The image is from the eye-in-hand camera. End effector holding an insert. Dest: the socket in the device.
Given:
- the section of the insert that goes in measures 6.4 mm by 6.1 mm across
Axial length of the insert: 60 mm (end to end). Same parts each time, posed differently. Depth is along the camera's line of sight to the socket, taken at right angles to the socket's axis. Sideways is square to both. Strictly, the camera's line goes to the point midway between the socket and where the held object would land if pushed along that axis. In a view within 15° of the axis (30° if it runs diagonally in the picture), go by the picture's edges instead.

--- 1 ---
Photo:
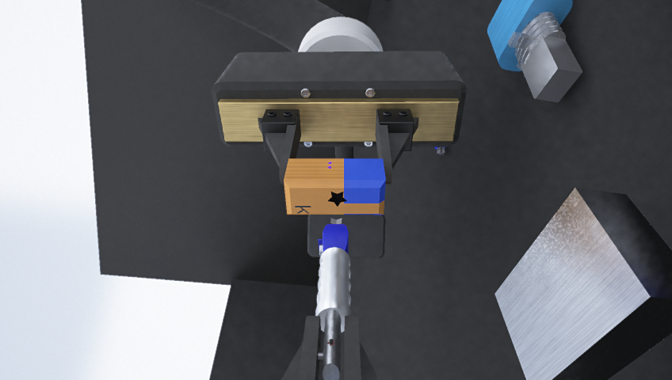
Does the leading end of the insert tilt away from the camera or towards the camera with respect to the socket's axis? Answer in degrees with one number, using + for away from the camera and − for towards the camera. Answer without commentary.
0
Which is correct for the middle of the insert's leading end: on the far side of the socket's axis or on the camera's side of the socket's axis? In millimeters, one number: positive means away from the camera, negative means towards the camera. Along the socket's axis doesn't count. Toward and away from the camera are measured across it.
0.0
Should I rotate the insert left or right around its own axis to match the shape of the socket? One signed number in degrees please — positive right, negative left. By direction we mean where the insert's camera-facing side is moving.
0
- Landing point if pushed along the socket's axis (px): (337, 198)

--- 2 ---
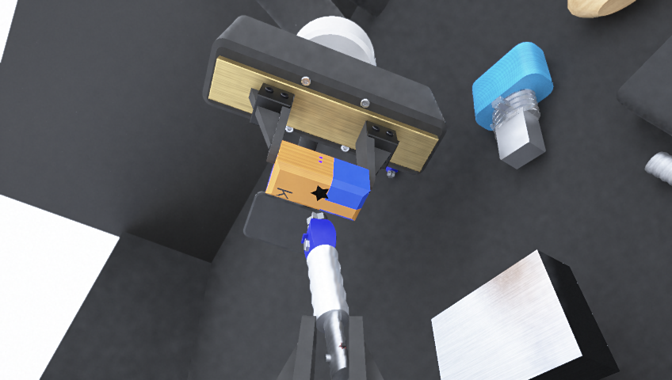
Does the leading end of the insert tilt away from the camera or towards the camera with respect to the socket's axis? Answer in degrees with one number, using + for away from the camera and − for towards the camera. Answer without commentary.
-4
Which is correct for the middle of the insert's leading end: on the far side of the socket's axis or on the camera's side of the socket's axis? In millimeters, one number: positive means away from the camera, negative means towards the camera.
-4.3
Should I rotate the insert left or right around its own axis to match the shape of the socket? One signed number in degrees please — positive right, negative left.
7
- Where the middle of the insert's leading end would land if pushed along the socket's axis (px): (319, 184)

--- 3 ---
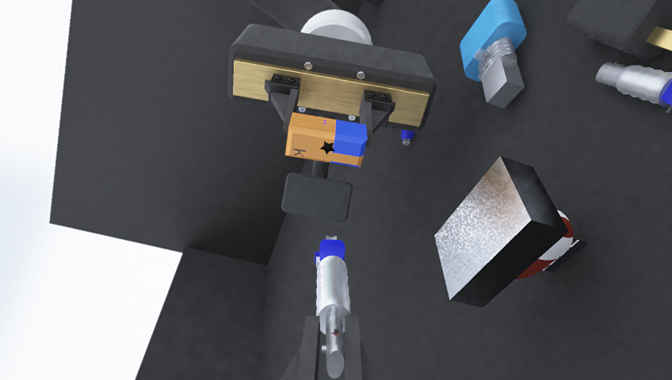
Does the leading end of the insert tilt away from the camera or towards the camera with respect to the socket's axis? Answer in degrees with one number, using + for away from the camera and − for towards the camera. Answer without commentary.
11
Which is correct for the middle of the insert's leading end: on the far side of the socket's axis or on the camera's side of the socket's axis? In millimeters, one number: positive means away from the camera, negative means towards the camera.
2.3
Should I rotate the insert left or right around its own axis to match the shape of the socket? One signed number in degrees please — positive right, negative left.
6
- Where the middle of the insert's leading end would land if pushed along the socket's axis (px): (335, 152)

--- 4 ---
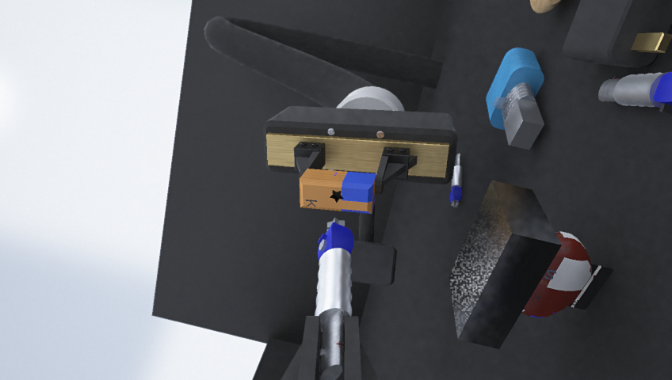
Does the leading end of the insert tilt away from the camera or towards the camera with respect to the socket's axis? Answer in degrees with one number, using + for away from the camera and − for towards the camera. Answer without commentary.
-8
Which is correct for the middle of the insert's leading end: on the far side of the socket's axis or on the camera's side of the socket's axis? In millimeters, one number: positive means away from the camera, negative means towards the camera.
-22.0
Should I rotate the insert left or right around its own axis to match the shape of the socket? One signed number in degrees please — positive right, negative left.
-28
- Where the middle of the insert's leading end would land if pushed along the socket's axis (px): (361, 164)
